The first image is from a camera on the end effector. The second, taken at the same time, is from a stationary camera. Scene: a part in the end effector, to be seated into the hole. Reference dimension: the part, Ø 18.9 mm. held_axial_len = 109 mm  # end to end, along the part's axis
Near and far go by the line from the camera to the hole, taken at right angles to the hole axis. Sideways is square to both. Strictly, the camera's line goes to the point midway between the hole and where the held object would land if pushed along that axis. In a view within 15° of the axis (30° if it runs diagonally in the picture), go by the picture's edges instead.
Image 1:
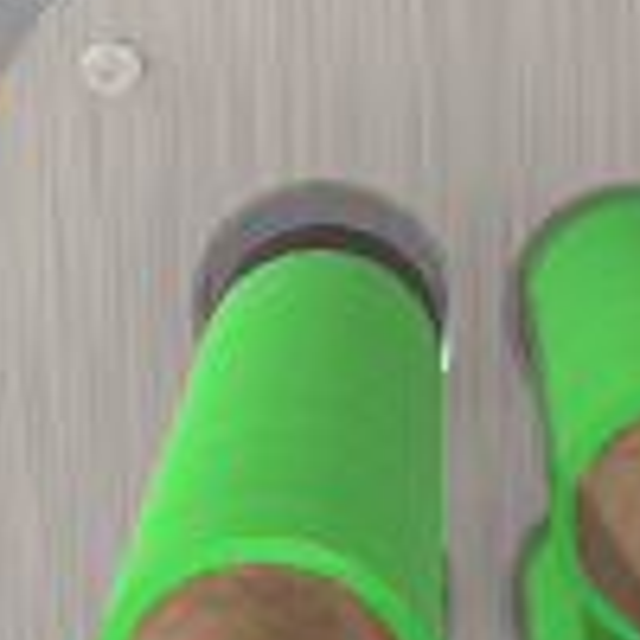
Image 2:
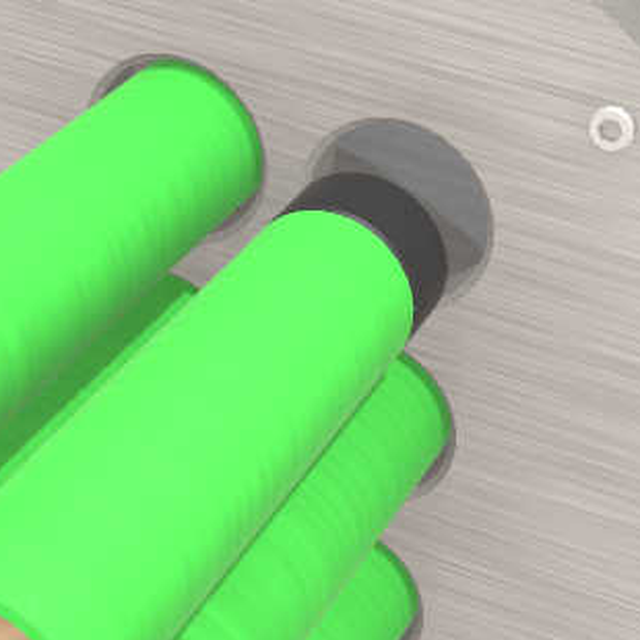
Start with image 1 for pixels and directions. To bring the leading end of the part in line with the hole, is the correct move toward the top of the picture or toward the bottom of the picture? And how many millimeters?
0.0 mm

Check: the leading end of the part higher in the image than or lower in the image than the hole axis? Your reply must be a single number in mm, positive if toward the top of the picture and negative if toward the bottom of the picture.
0.0

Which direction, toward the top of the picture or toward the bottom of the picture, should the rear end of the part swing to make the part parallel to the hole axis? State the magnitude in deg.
0°

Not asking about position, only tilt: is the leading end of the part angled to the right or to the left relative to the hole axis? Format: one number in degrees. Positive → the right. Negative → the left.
0

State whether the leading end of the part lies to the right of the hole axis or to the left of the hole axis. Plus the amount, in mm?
Right, 0.7 mm

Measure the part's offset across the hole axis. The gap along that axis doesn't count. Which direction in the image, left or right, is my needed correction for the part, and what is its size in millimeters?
Left, 0.7 mm
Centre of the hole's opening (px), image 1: [324, 311]
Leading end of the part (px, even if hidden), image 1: [327, 332]
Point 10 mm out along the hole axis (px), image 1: [317, 340]
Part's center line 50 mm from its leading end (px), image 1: [292, 528]
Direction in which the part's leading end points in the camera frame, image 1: [0.00, -0.45, 0.89]
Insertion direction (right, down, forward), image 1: [0.01, -0.45, 0.90]
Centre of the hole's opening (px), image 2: [393, 217]
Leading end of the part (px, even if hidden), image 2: [367, 251]
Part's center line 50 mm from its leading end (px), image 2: [150, 492]
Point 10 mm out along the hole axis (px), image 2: [358, 255]
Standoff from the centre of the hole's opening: 7.4 mm
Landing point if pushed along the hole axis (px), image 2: [393, 223]
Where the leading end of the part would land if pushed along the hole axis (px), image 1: [331, 310]
